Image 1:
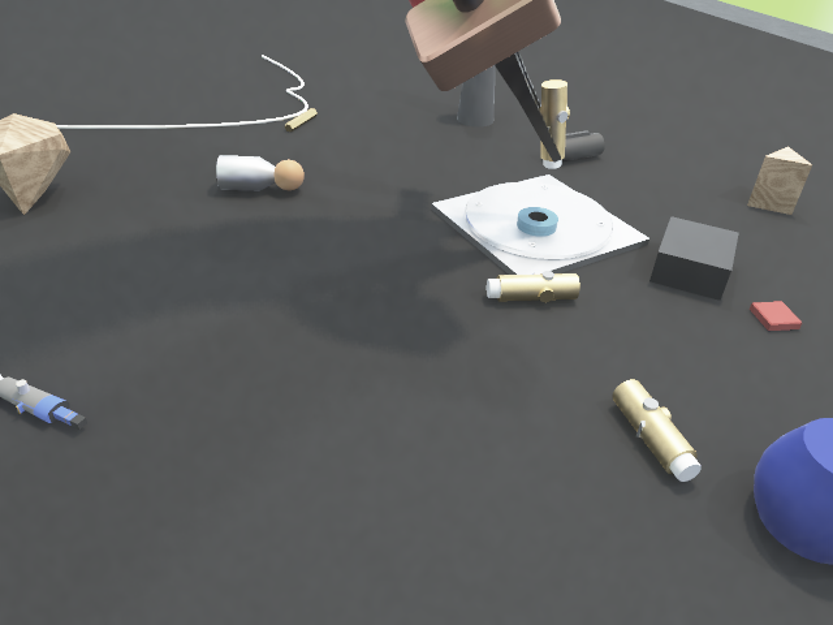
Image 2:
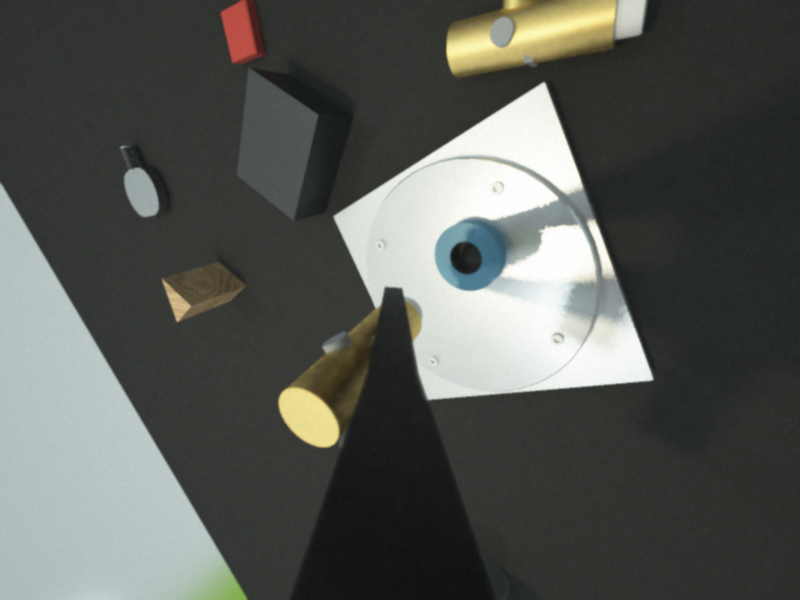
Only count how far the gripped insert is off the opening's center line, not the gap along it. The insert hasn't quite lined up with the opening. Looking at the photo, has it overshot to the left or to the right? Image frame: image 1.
It has overshot to the right.

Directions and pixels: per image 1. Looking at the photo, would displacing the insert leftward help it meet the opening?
Yes

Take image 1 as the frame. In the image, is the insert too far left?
No

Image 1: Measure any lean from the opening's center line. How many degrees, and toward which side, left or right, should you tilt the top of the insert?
8 degrees, right

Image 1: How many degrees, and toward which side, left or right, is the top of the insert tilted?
8 degrees, left

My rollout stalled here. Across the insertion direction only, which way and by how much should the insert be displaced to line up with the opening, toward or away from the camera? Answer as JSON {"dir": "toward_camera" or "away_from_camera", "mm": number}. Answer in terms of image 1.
{"dir": "toward_camera", "mm": 10.7}

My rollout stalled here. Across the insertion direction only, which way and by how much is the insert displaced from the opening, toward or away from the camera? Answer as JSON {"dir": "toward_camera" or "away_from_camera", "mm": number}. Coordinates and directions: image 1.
{"dir": "away_from_camera", "mm": 10.7}
